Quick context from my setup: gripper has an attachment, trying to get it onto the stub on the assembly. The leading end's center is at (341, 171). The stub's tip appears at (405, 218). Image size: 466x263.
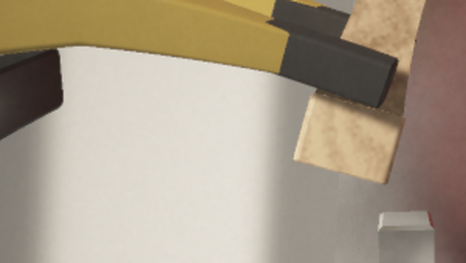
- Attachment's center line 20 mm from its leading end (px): (368, 75)
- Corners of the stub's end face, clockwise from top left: (383, 212), (427, 211), (430, 224), (382, 226)
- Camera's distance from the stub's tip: 10.2 cm
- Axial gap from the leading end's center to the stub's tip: 11.3 mm
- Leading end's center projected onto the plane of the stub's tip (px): (344, 225)
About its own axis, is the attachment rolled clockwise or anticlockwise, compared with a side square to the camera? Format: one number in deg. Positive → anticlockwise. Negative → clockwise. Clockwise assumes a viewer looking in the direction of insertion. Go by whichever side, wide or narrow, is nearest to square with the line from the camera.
-2
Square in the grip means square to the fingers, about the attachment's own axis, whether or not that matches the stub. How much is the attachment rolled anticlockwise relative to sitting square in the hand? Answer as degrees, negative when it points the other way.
7
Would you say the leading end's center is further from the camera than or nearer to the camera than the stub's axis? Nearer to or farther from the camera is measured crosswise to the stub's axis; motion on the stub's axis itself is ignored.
Nearer
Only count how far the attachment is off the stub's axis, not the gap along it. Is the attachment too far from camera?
No
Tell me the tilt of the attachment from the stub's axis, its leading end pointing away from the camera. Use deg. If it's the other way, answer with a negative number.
-11
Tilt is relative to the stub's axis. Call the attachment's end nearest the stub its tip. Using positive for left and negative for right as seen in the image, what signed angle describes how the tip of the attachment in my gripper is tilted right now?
18°
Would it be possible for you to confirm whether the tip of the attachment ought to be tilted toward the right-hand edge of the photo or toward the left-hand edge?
It ought to be tilted toward the right-hand edge.
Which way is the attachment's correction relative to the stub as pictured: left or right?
Right
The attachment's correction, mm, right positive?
12.7 mm
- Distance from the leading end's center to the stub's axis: 13.1 mm
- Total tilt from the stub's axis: 21 degrees
